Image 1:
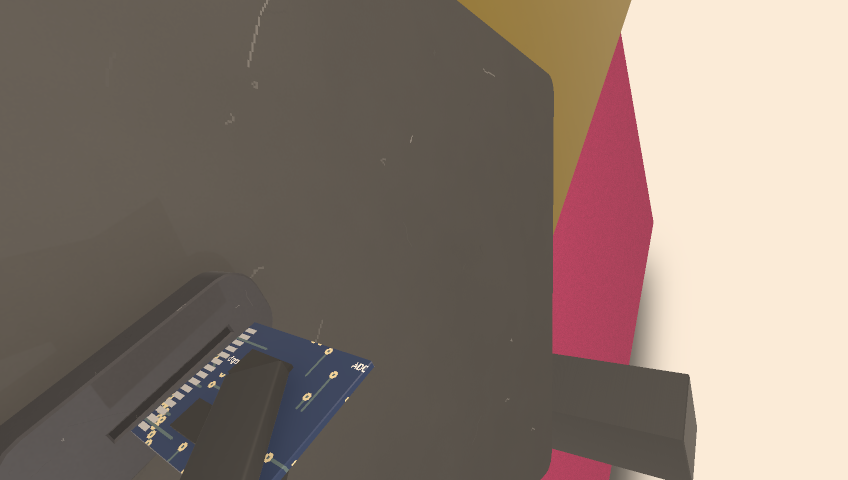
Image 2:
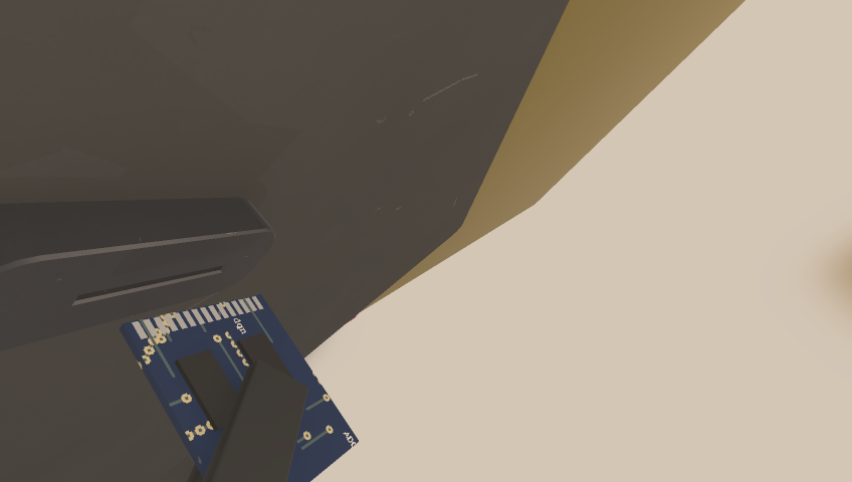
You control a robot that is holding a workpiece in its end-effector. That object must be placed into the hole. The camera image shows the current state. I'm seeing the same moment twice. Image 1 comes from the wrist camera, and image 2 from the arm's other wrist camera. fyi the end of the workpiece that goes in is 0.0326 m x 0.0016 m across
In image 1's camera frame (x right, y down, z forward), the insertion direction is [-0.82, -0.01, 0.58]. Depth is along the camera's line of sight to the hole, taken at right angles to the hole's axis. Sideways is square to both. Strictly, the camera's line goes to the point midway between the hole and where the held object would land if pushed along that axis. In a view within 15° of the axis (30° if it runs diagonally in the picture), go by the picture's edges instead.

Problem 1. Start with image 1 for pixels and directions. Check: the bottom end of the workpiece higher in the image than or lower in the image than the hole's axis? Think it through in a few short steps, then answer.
Leading end at (200, 373), hole at (177, 378)
Gap along the axis ≈ 9.2 mm
Pushed straight in, it lands at (179, 366)
Its miss has a component of 11.8 px up in the image
Scale that way ≈ 4.67 px/mm
Offset = 11.8 / 4.67 = 2.5 mm
Answer: Higher
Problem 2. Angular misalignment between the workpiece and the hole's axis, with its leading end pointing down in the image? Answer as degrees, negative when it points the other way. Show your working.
Leading end at (200, 373)
30 mm back along its center line: (279, 414)
If it were straight, that would be at (285, 401)
The difference has a component of 14.6 px down in the image
At about 5.86 px/mm, that's 14.6 / 5.86 = 2.5 mm
Its tail end leans asin(2.5 / 30) = 5° that way, so its leading end points up in the image
Answer: -5
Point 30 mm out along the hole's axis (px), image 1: (253, 405)
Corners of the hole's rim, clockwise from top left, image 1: (109, 434), (228, 326), (232, 332), (115, 440)
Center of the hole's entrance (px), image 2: (162, 281)
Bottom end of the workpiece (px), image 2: (200, 308)
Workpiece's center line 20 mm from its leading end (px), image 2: (251, 389)
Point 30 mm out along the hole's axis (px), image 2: (249, 397)
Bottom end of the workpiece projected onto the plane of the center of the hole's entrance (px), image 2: (175, 274)
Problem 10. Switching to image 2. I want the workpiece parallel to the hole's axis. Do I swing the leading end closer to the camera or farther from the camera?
Closer
